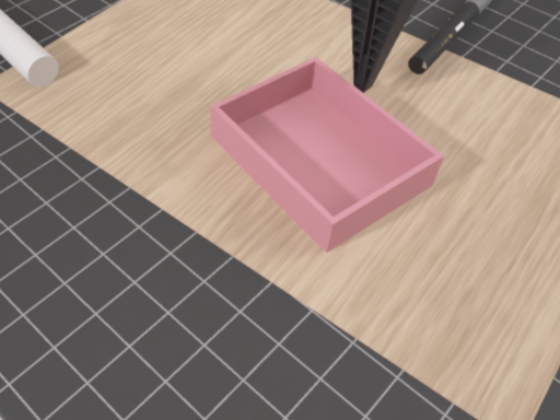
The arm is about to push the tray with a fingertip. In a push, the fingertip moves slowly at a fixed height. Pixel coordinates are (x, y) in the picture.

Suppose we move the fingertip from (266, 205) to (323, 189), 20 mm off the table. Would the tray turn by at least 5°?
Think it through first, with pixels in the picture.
In the picture, it goes mostly right.
The center of mass is at (319, 150). Projected to the push's height, it's at (321, 140).
The push's line passes below the center of mass.
Pushing right, below the center of mass, turns it counterclockwise.
Answer: Yes.
